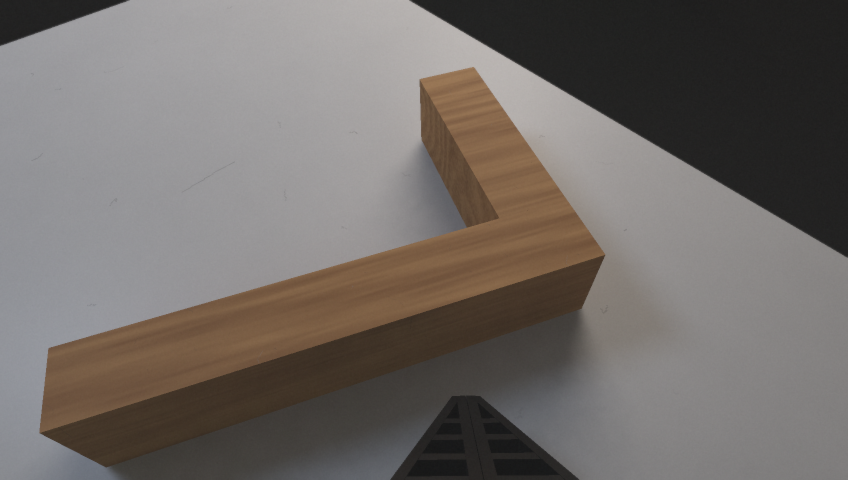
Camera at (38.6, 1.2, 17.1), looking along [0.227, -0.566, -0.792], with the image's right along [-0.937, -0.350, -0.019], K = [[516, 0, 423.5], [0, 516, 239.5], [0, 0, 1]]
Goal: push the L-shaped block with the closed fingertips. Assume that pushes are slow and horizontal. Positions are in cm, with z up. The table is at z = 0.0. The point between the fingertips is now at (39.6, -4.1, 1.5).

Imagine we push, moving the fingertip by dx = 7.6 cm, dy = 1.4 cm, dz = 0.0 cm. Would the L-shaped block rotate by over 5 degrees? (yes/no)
yes

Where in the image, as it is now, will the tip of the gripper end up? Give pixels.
(226, 375)

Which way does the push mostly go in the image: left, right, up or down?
left
